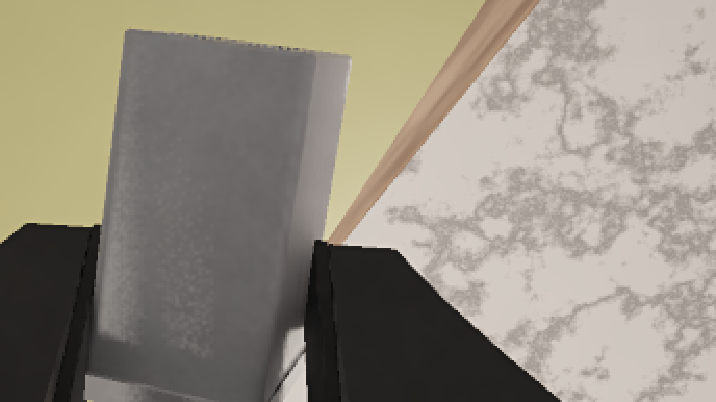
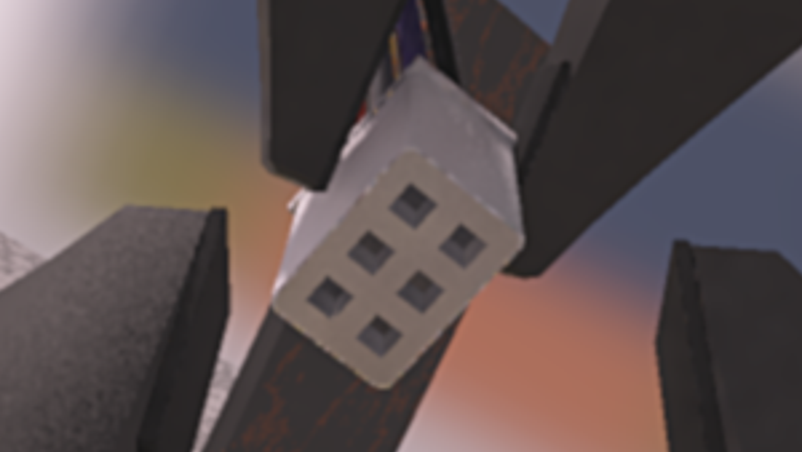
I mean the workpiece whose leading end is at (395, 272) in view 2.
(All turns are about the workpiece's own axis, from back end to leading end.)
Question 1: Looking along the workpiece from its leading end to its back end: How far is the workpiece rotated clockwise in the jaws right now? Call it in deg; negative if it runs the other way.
14
